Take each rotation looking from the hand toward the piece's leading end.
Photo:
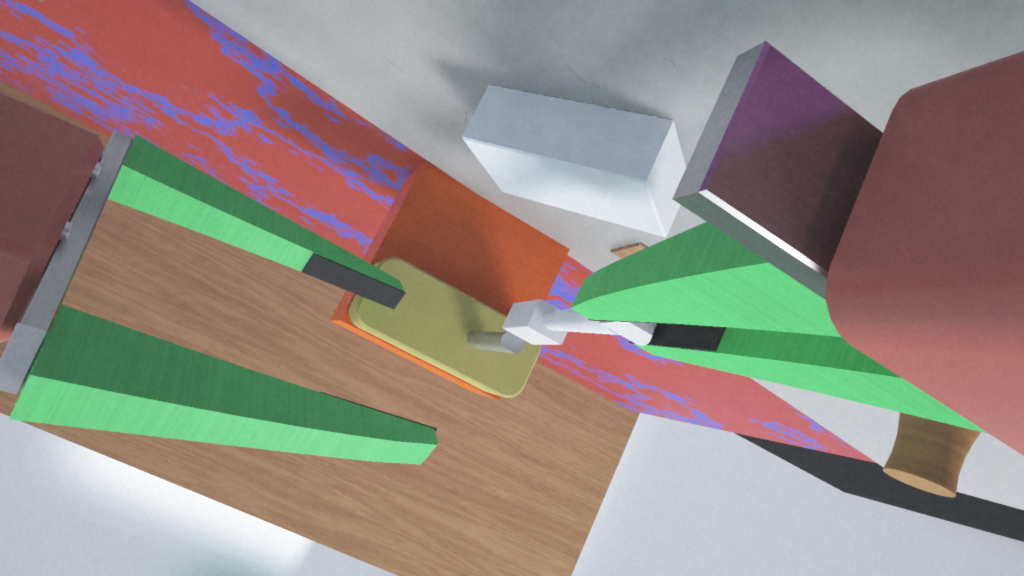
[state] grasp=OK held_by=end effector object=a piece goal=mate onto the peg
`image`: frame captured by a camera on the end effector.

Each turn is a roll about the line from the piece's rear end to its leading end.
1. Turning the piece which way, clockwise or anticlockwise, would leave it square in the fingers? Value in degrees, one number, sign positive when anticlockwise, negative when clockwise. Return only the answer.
0
